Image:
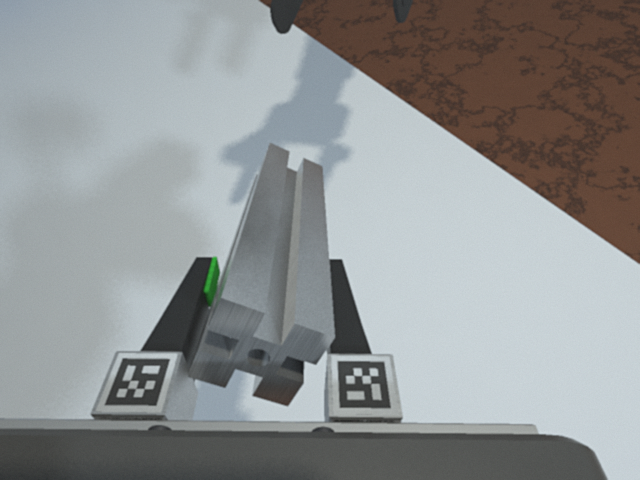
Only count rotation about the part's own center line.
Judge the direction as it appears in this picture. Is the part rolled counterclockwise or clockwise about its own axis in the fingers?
Clockwise
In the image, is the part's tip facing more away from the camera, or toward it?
Away
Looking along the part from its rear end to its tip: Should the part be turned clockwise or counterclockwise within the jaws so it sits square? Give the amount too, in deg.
Counterclockwise, 24 degrees
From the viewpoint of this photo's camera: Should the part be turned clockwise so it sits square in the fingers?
No
